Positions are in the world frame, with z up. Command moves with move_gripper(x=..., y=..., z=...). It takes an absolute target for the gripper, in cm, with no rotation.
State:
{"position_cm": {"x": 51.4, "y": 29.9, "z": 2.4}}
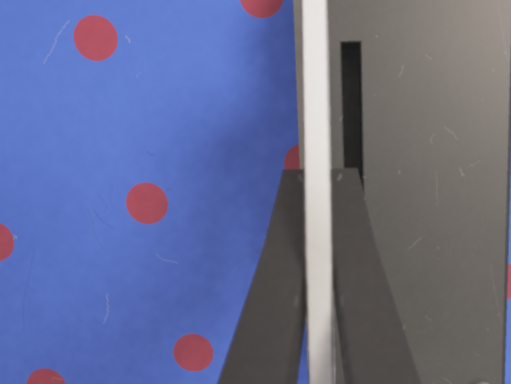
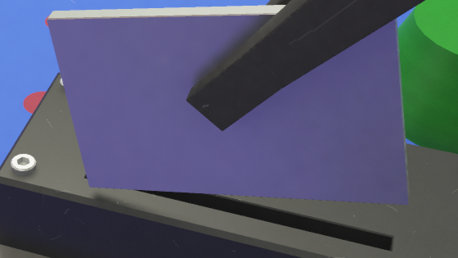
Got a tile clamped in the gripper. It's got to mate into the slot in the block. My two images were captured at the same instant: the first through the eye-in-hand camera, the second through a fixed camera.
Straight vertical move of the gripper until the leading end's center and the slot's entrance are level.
move_gripper(x=51.4, y=29.9, z=1.4)
